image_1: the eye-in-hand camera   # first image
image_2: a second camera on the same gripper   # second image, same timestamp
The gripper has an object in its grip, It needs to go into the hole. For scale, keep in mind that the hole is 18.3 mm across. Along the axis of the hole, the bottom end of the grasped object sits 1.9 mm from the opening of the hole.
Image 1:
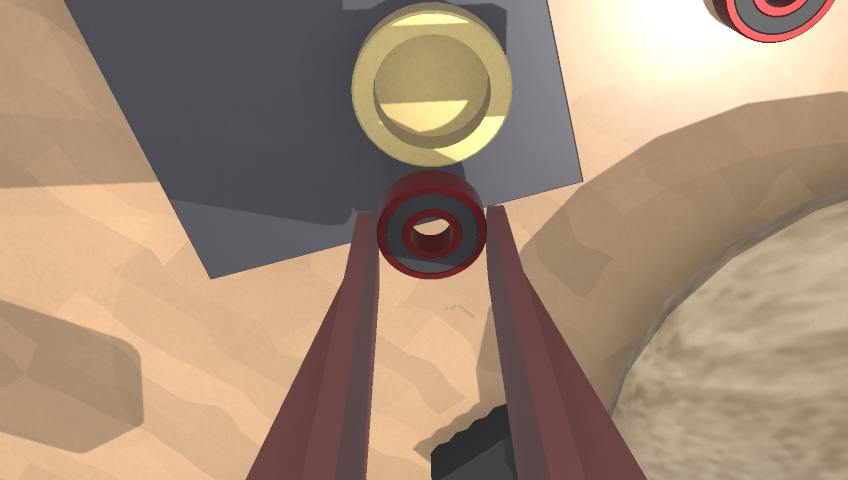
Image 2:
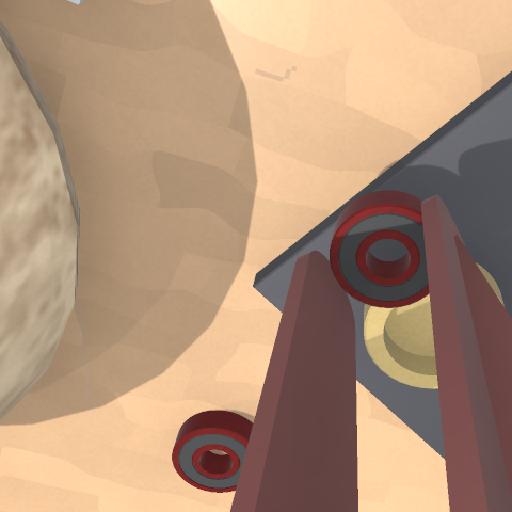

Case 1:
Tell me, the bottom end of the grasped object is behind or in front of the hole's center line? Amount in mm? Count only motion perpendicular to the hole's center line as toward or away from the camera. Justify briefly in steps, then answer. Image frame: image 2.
Image 2: leading end at (388, 242), hole at (436, 333)
Image 1: leading end at (430, 217), hole at (432, 93)
Let g be the gap along the axis, d the offset away from image 2's camera, and s the offset to the right in image 2
s ≈ -6.3 mm
In image 2 it looks -15.1 mm out along the axis: 0.58 g + 0.81 d + 0.03 s = -15.1
In image 1 it looks 20.2 mm out along the axis: 0.31 g - 0.88 d - 0.36 s = 20.2
Solving: g = 1.8 mm, d = -19.7 mm
So: 19.7 mm in front
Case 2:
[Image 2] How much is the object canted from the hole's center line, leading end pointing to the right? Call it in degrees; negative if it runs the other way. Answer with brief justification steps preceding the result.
Leading end at (388, 242)
10 mm back along its center line: (387, 273)
If it were straight, that would be at (390, 275)
The difference has a component of 2.4 px to the left
At about 6.85 px/mm, that's 2.4 / 6.85 = 0.4 mm
Its tail end leans asin(0.4 / 10) = 2° that way, so its leading end points to the right
So: 2
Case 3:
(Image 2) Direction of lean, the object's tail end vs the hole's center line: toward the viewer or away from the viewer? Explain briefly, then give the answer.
If it were straight, the object would be seen about 29° from end-on
It's seen about 27° from end-on
Its tail end leans 29 - 27 = 2° toward the viewer, so its leading end points away from the viewer
So: toward
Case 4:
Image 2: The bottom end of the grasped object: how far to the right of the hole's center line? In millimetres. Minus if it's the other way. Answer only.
-6.3
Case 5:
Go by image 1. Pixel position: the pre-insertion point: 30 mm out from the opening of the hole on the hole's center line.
(437, 173)
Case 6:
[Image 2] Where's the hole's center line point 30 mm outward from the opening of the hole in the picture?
(453, 461)
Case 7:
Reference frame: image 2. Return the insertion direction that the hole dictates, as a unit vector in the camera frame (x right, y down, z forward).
[-0.01, -0.49, 0.87]
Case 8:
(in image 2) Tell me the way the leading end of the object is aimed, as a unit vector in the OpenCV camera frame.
[0.03, -0.46, 0.89]
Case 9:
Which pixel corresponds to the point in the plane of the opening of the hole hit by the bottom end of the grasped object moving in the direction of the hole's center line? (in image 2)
(388, 236)
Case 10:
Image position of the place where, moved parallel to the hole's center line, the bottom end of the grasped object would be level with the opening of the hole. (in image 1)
(430, 212)
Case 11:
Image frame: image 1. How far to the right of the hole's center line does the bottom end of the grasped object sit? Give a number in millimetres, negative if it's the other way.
-1.2
